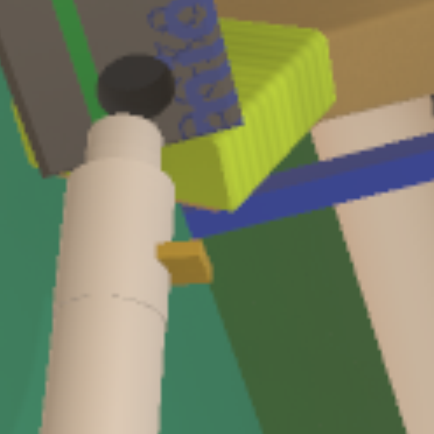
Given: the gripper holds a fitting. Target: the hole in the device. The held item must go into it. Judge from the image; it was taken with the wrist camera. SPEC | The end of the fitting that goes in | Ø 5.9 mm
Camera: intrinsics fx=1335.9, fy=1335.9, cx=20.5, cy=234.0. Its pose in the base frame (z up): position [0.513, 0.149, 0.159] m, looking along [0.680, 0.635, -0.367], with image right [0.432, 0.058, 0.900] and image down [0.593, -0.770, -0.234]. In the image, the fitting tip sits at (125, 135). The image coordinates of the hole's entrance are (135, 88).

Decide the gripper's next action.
Swing the fitting's tail end 11° right and 20° toward the camera, pivoting on its leading end. Shift the fitting 1 mm right. Then slide it straight in.
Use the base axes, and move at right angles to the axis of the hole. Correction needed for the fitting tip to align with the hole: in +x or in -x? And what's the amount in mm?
0 mm
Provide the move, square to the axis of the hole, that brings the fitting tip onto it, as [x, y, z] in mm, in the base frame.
[0.1, 0.2, 1.4]
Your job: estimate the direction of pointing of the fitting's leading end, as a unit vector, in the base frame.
[-0.11, 0.99, 0.11]
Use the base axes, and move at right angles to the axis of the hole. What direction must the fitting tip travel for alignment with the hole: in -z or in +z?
+z
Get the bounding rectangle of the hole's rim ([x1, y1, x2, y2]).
[96, 54, 175, 122]
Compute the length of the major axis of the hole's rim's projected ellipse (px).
80 px
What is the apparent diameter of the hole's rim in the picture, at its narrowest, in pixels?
67 px
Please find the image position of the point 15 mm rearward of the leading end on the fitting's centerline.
(110, 302)
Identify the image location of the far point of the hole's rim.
(140, 121)
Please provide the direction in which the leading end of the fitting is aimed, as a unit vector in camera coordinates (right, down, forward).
[0.11, -0.85, 0.51]
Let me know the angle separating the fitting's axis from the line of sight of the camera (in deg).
55°
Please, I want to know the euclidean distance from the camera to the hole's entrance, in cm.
11.1 cm
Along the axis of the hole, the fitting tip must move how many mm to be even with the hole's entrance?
6 mm
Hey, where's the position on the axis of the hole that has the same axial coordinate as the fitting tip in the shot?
(142, 128)
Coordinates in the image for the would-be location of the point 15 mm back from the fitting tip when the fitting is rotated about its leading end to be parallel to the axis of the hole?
(143, 253)
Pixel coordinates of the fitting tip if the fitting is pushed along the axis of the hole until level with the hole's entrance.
(119, 94)
